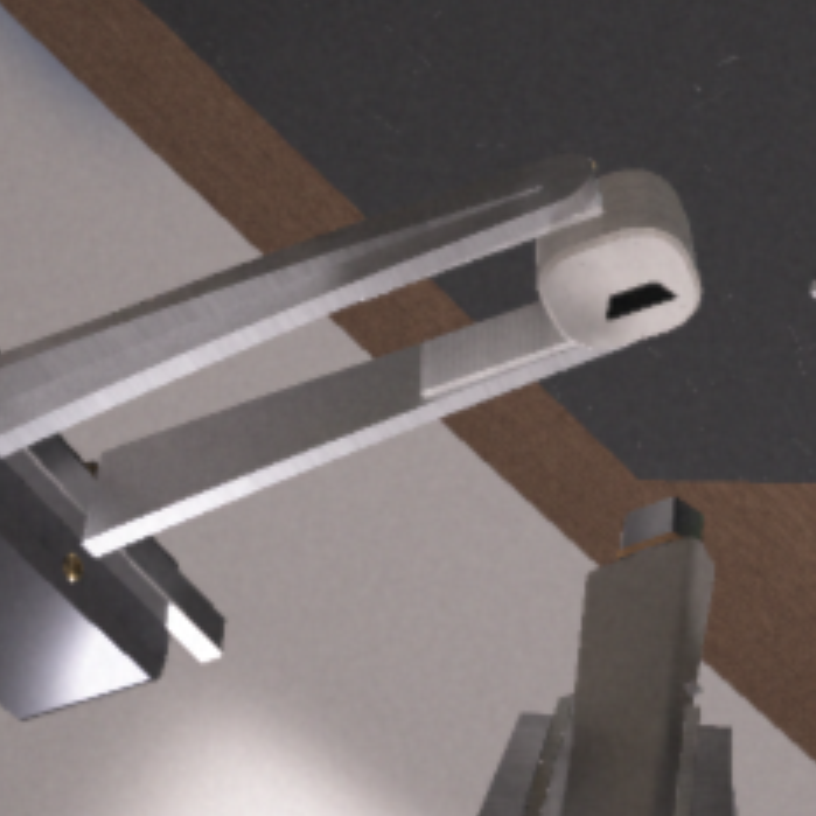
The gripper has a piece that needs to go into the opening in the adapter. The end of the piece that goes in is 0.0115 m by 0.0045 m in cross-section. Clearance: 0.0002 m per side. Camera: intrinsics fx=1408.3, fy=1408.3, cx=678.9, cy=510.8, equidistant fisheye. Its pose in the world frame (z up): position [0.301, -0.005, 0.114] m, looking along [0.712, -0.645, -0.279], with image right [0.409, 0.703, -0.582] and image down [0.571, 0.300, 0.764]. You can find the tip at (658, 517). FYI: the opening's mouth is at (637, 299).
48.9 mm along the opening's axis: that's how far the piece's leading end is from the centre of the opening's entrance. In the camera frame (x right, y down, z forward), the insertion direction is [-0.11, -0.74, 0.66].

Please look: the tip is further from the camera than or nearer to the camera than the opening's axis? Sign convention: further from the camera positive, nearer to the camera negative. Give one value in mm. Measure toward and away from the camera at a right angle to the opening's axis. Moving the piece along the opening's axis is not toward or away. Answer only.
-4.2
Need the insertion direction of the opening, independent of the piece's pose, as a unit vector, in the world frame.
[0.00, -0.72, -0.69]
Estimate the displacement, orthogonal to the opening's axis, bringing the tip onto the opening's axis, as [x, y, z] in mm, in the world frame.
[4.4, -0.3, 0.3]
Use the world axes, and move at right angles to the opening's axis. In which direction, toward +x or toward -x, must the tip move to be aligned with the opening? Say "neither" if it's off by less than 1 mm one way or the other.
+x
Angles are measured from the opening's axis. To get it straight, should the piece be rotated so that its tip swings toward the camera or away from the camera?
Toward the camera
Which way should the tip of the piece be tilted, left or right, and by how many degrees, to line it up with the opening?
Left, 8 degrees
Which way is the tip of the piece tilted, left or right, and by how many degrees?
Right, 8 degrees
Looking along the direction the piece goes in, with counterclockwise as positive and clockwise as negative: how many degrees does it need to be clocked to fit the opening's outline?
-6°
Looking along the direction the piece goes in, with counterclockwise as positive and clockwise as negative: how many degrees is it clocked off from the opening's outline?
6°
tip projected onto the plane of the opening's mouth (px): (627, 279)
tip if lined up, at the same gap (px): (669, 537)
